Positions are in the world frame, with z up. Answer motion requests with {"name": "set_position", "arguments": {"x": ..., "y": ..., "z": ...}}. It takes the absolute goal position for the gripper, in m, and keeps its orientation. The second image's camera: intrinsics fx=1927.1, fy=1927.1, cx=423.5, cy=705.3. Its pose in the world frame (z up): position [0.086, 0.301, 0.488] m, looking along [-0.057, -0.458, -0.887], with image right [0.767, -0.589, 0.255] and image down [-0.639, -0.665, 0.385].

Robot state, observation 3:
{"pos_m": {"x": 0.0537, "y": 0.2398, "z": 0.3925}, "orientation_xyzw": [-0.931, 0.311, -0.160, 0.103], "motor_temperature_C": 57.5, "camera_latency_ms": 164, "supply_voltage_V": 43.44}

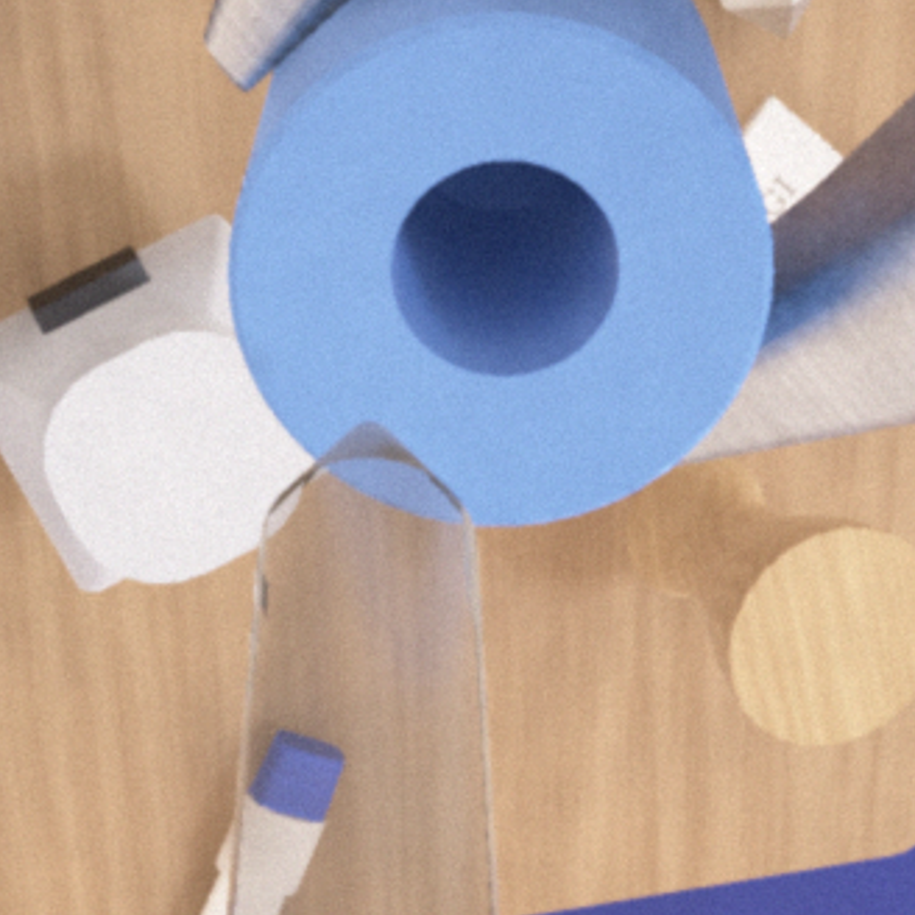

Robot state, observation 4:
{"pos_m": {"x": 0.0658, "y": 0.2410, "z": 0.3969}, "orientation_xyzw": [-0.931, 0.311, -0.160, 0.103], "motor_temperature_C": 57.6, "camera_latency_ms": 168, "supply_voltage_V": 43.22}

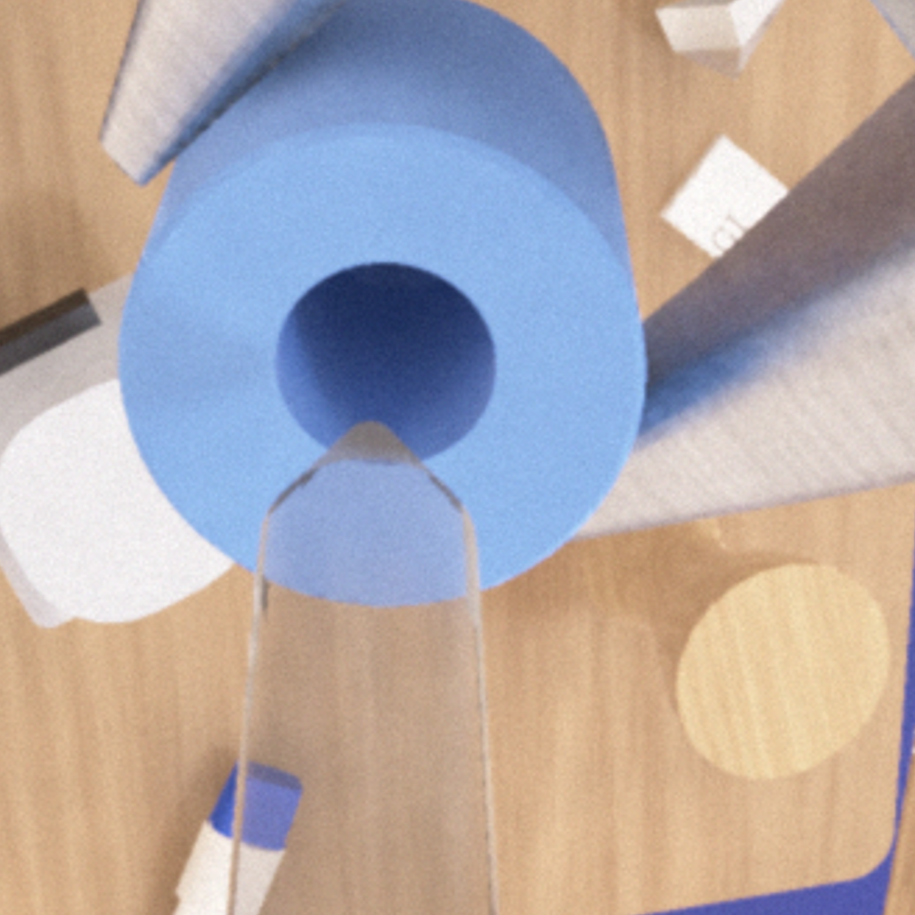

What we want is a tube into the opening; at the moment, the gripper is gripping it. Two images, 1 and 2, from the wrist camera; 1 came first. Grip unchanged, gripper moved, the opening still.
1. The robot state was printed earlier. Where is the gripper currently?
{"x": 0.0658, "y": 0.2410, "z": 0.3969}
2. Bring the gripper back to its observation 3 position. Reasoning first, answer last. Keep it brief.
Now at {"x": 0.0658, "y": 0.2410, "z": 0.3969}
Move by {"x": -0.0121, "y": -0.0012, "z": -0.0044}
x: 0.0658 - 0.0121 = 0.0537
y: 0.2410 - 0.0012 = 0.2398
z: 0.3969 - 0.0044 = 0.3925
Final answer: {"name": "set_position", "arguments": {"x": 0.0537, "y": 0.2398, "z": 0.3925}}
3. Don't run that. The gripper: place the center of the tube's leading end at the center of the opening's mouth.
{"name": "set_position", "arguments": {"x": 0.0709, "y": 0.2419, "z": 0.3882}}
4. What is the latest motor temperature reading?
57.6 C
